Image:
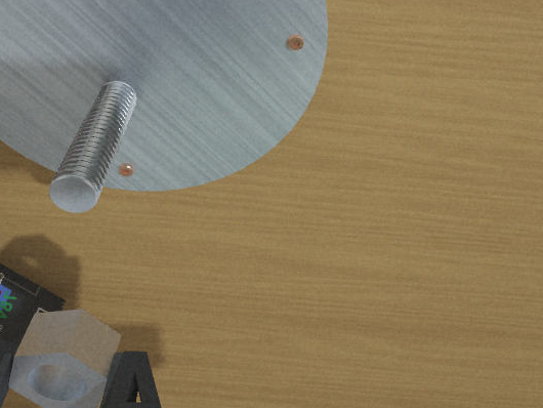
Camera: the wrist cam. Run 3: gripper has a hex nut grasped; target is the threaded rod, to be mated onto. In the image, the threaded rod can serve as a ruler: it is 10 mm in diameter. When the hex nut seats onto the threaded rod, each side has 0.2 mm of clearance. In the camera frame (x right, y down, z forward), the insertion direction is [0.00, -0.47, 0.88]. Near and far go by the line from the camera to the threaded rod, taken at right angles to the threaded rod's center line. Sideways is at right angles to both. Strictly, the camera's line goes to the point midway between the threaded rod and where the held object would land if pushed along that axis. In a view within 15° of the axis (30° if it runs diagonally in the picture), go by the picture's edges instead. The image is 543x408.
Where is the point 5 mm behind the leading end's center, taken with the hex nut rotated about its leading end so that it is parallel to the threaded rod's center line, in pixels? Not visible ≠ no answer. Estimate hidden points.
(65, 363)

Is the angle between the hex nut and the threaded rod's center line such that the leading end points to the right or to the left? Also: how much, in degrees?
right, 2°

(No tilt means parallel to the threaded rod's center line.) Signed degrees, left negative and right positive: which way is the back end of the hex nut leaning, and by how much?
-2°

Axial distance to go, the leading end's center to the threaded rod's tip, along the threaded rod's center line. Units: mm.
17.6 mm

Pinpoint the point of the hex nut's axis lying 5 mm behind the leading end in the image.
(64, 363)

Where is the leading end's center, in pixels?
(74, 338)

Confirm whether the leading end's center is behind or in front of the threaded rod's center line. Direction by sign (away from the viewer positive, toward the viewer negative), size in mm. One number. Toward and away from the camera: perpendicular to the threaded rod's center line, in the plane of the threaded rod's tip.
16.1

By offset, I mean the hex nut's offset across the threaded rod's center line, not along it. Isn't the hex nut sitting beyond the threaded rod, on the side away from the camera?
Yes

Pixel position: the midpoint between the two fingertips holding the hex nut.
(66, 359)

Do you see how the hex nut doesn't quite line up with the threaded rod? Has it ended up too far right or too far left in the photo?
It's ended up too far right.

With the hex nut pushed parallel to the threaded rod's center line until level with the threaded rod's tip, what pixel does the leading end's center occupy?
(100, 262)

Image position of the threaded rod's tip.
(72, 195)

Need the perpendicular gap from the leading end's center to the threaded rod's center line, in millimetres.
19.0 mm
